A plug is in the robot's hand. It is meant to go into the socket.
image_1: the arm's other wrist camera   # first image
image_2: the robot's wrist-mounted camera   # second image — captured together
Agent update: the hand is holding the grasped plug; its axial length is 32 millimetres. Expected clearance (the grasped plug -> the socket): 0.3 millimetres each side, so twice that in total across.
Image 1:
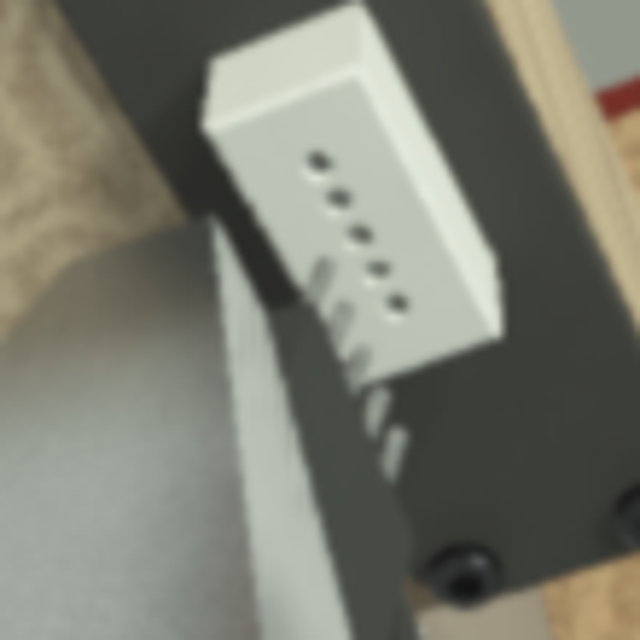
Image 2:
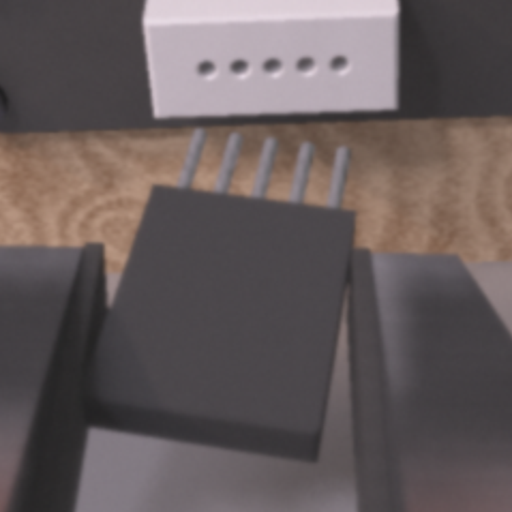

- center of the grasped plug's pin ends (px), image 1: (361, 352)
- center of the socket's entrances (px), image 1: (358, 237)
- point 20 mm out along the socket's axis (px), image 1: (358, 412)
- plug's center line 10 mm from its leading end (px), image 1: (332, 436)
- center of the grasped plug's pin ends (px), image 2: (271, 142)
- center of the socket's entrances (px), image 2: (273, 67)
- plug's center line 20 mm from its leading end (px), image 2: (230, 305)
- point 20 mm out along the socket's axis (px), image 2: (271, 184)
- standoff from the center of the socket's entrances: 14 mm
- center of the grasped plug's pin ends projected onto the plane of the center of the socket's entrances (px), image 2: (273, 65)
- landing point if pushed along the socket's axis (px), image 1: (361, 236)

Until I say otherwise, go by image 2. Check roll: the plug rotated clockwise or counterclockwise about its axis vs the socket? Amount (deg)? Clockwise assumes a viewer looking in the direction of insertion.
4° clockwise

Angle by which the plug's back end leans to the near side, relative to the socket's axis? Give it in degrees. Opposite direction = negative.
-8

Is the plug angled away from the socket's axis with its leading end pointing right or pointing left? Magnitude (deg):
9° right

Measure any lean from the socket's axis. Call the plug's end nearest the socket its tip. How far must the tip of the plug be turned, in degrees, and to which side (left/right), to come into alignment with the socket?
9 degrees, left

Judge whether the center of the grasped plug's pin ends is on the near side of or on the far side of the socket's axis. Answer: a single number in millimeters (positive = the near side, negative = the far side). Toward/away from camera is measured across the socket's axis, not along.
0

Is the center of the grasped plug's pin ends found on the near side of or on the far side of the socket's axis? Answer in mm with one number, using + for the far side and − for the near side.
0

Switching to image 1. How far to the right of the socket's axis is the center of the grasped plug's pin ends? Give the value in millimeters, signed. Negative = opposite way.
0
